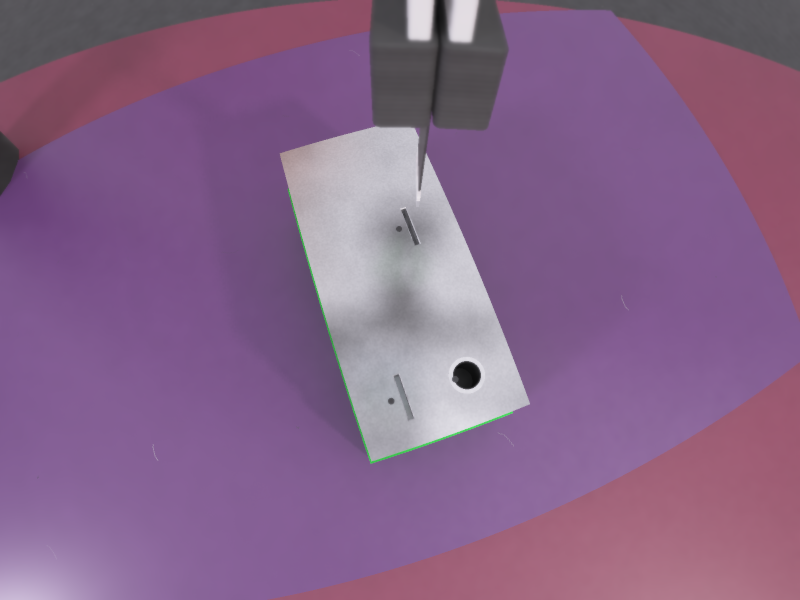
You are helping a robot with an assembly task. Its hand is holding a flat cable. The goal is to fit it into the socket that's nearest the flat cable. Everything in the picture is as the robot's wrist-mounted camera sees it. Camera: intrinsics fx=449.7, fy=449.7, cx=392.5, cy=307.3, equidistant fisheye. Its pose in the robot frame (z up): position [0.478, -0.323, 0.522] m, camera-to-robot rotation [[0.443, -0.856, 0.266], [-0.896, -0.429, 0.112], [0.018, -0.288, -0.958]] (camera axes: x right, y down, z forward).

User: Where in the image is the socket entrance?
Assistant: [410, 226]

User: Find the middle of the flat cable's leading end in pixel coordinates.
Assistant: [417, 185]

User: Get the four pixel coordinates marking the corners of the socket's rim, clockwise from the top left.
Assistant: [400, 209], [405, 207], [419, 243], [414, 244]

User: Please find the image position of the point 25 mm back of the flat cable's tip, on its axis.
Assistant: [422, 137]

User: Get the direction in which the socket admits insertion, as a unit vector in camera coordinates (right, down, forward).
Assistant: [-0.02, 0.29, 0.96]

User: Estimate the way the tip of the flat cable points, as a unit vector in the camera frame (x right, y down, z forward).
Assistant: [0.00, 0.18, 0.98]

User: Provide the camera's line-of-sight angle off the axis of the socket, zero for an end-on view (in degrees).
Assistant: 27.3°

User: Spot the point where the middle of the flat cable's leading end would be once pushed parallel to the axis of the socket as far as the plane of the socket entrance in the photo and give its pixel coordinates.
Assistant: [411, 230]

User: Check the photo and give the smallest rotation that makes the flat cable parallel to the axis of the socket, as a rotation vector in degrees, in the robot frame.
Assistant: [-2, 6, 0]

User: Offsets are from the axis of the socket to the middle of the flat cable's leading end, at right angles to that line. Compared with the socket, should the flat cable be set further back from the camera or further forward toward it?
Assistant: Further back

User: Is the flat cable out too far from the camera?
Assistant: No

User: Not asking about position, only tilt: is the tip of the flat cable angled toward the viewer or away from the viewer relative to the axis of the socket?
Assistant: away

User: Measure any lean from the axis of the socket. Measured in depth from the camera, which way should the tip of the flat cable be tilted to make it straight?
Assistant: Toward the camera

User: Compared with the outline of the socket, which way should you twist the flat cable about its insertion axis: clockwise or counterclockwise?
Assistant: Twist it counterclockwise.

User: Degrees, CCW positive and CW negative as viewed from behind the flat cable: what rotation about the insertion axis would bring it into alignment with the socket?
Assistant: 19.0°

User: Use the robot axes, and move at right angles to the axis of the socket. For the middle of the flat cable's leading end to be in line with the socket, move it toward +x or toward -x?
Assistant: +x

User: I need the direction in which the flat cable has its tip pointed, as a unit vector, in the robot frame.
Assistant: [0.11, 0.04, -0.99]
